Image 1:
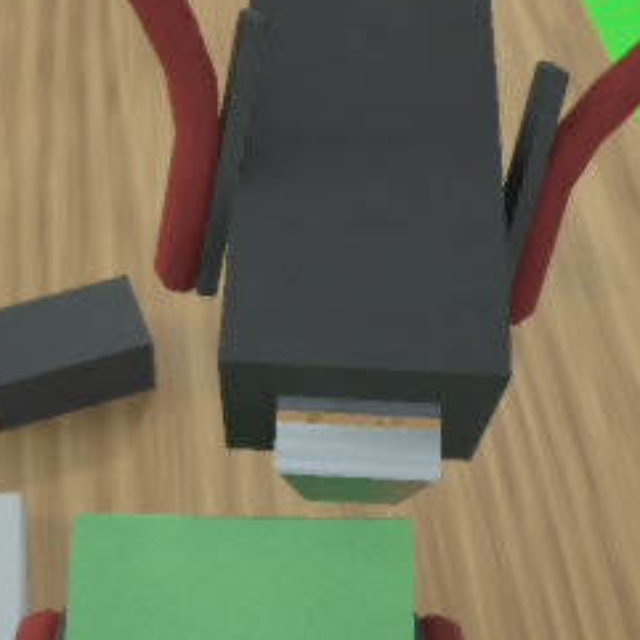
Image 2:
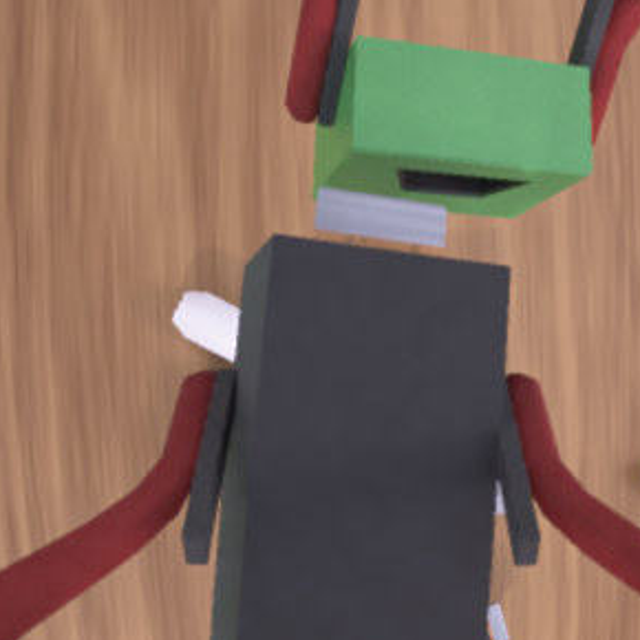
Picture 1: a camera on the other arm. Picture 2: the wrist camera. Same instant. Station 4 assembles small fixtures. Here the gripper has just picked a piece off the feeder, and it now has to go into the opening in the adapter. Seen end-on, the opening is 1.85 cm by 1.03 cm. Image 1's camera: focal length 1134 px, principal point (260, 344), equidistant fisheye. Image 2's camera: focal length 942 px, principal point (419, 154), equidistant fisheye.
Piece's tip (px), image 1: (354, 490)
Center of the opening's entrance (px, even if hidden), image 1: (236, 543)
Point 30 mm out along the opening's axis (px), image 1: (240, 297)
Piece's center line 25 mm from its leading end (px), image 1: (360, 284)
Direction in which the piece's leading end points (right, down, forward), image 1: [-0.06, 0.90, -0.42]
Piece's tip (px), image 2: (374, 203)
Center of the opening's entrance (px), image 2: (453, 185)
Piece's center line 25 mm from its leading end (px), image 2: (358, 390)
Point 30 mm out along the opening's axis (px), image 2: (450, 395)
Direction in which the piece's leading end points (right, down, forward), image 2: [0.07, -0.95, 0.30]
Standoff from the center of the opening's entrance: 4.9 mm
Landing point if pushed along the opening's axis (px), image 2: (375, 168)
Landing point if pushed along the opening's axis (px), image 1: (355, 534)
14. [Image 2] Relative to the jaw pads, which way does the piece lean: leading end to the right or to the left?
Right
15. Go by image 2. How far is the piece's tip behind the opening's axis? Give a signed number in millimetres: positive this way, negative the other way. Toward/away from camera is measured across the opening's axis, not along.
-7.7
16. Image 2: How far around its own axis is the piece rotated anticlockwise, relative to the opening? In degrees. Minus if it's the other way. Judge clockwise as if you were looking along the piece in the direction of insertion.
-1
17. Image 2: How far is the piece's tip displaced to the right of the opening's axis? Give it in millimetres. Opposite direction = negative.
-10.9
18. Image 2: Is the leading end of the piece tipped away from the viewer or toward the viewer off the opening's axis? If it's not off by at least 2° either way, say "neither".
neither
